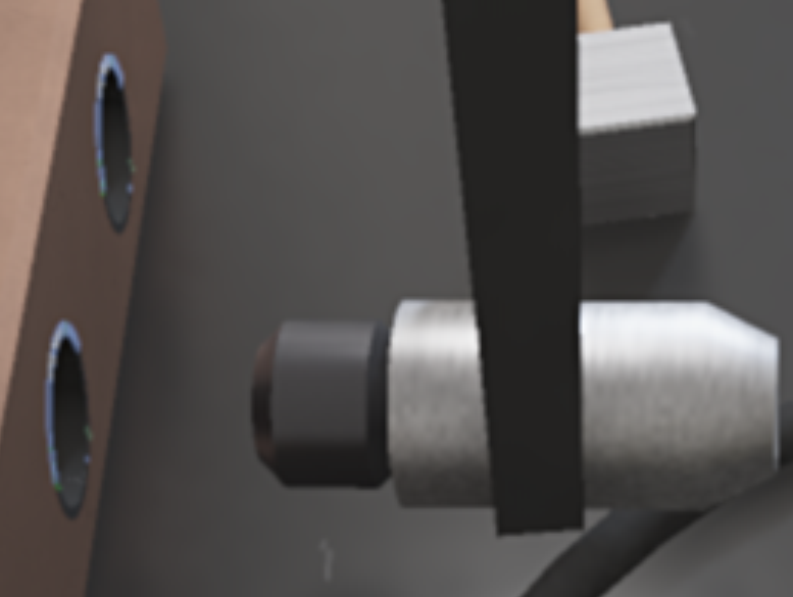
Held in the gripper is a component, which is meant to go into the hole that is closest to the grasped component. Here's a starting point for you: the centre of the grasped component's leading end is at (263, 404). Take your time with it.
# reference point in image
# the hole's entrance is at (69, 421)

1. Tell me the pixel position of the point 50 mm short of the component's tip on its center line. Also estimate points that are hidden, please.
(770, 407)

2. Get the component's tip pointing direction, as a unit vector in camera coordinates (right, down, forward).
[-1.00, -0.01, 0.03]

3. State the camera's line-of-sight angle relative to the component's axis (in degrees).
78 degrees

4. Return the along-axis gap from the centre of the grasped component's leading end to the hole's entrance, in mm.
19.3 mm

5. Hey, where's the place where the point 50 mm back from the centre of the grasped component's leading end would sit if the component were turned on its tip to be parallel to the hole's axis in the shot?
(770, 385)

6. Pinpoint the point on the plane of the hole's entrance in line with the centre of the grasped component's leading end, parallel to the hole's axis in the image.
(66, 411)

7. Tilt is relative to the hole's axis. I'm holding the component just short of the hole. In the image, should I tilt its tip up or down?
Down

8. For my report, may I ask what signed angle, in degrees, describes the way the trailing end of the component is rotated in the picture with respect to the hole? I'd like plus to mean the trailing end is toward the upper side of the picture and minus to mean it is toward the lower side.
-2°

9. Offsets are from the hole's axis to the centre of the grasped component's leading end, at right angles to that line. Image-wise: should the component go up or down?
Down

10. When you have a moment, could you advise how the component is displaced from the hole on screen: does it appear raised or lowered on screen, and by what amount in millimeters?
Raised, 1.0 mm

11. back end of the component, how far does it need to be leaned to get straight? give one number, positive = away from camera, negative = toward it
+4°

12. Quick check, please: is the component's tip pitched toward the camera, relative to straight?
No

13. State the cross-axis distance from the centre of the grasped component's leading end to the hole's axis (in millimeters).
1.5 mm
